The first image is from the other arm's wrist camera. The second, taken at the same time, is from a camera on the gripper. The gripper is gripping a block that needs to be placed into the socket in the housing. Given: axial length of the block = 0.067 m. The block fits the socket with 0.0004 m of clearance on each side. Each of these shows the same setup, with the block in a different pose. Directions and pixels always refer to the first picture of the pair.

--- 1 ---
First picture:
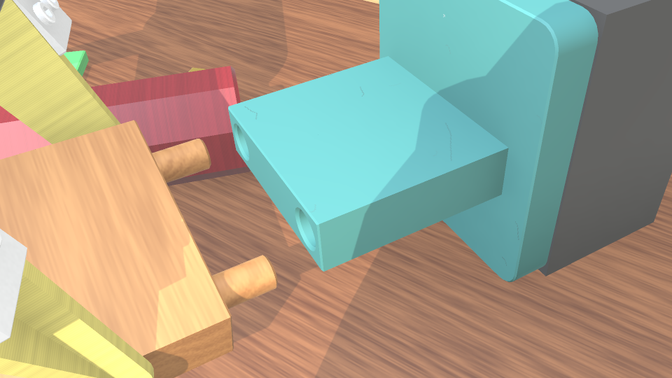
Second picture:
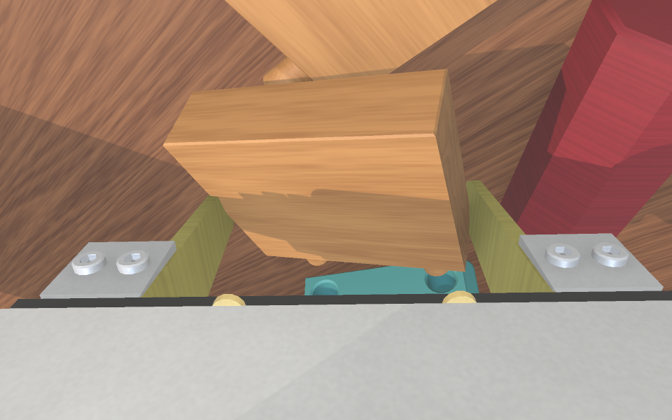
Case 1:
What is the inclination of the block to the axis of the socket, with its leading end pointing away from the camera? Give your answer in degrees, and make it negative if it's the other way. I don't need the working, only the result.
2
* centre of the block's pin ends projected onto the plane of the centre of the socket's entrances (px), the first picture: (271, 194)
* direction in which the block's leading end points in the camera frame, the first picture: [0.87, -0.33, 0.37]

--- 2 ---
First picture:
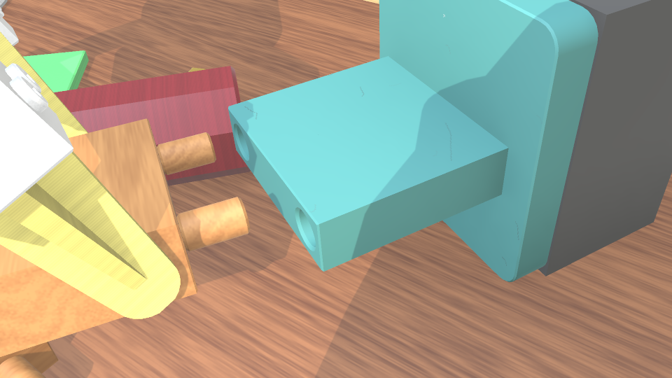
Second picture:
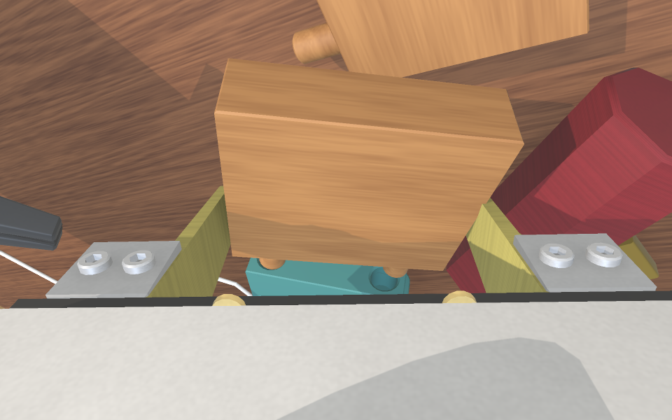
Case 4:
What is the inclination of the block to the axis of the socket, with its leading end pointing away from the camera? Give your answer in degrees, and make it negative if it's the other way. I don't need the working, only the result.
-5
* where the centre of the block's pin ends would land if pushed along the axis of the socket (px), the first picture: (263, 163)
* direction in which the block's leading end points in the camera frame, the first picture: [0.93, -0.28, 0.25]

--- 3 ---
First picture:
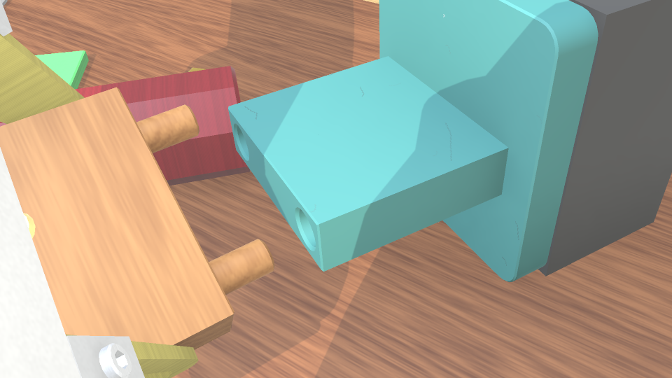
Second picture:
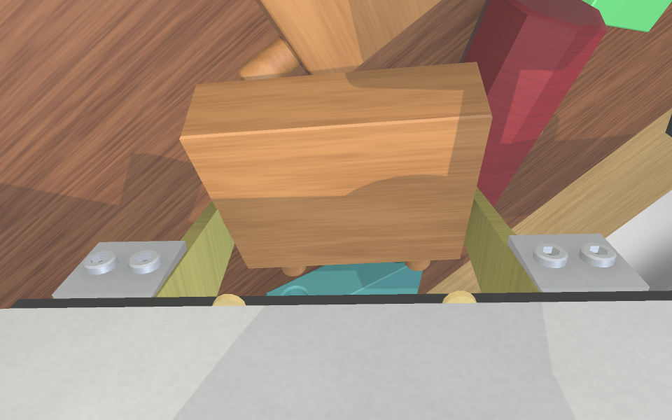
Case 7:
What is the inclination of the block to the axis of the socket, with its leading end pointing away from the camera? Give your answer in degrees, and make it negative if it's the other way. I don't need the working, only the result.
3
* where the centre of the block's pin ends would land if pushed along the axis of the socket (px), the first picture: (266, 170)
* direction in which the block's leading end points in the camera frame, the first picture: [0.84, -0.39, 0.37]
